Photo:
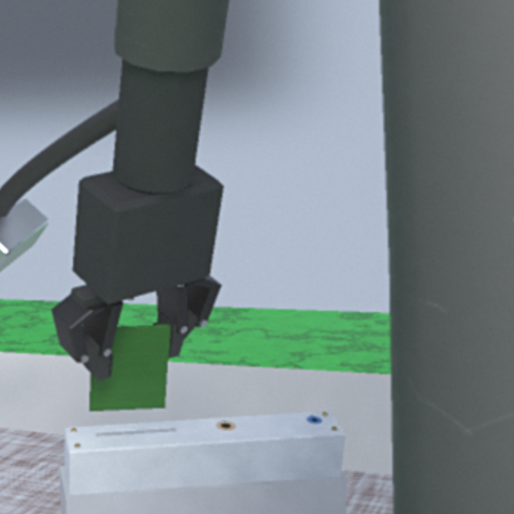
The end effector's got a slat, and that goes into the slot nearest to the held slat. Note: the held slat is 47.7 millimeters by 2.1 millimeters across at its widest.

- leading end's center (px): [127, 409]
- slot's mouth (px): [135, 431]
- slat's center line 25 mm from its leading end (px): [128, 375]
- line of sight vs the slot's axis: 58.3 degrees
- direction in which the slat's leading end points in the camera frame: [0.00, 0.88, 0.48]
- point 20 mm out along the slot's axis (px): [136, 403]
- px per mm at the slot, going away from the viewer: 0.8
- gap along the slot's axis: 14.8 mm
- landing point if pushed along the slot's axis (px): [126, 429]
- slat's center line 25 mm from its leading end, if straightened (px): [127, 374]

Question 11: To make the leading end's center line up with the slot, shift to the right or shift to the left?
right

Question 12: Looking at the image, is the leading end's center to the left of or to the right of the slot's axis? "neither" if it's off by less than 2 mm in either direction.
left

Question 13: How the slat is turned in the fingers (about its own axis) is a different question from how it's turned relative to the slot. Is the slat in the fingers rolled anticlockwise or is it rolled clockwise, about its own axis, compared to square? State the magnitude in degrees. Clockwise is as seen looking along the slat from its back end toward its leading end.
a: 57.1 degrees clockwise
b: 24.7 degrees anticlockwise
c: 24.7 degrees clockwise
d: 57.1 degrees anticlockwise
c

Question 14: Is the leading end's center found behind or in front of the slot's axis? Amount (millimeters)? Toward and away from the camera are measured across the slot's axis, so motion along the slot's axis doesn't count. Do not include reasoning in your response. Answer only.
1.9 mm behind
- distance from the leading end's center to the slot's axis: 6.1 mm
